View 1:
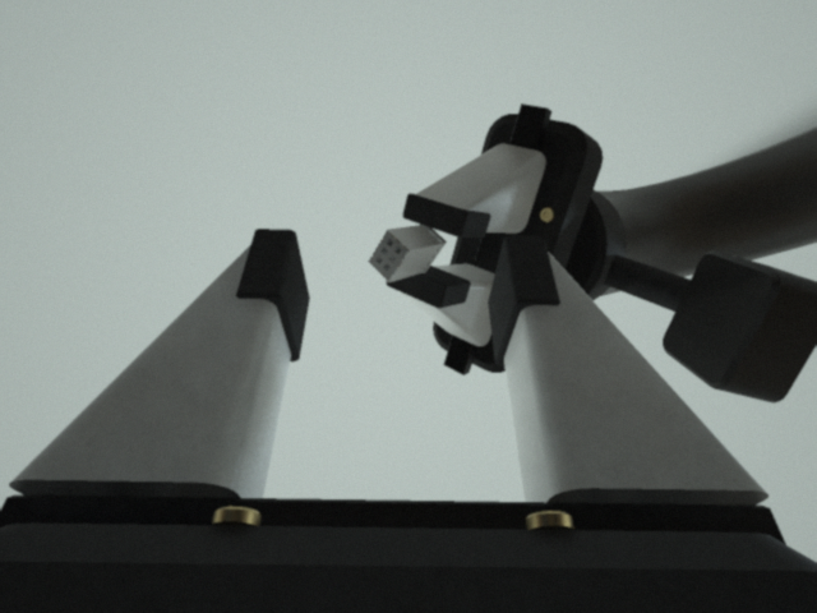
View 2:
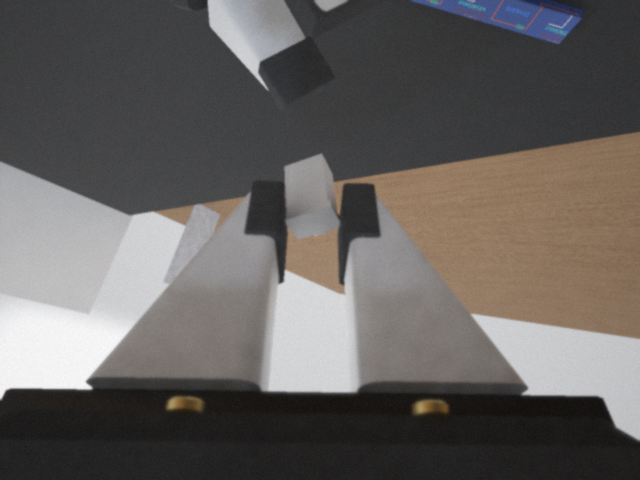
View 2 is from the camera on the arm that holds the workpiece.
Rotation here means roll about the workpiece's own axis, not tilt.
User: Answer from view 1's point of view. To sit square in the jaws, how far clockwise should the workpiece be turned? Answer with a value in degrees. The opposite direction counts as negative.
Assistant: -23
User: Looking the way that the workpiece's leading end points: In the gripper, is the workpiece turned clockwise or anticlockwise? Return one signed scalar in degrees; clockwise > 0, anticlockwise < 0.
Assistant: -23
